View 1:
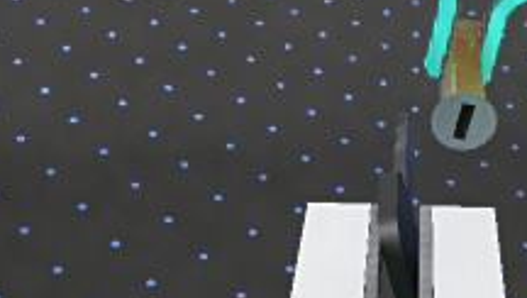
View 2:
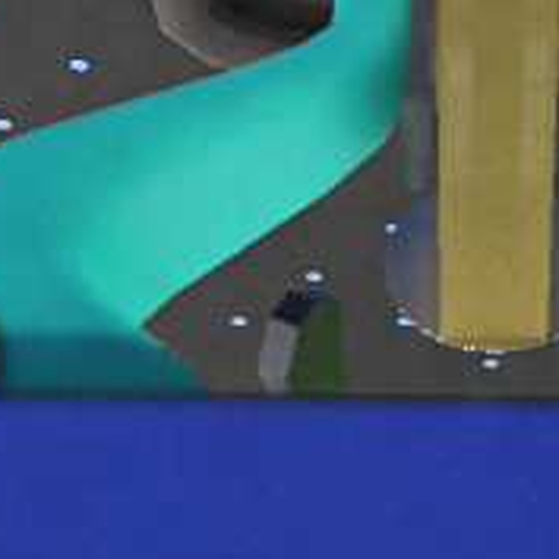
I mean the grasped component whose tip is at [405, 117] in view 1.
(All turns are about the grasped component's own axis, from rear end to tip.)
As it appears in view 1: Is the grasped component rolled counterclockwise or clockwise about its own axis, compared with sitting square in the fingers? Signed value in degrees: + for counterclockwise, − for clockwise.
14.1
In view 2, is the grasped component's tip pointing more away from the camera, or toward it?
toward
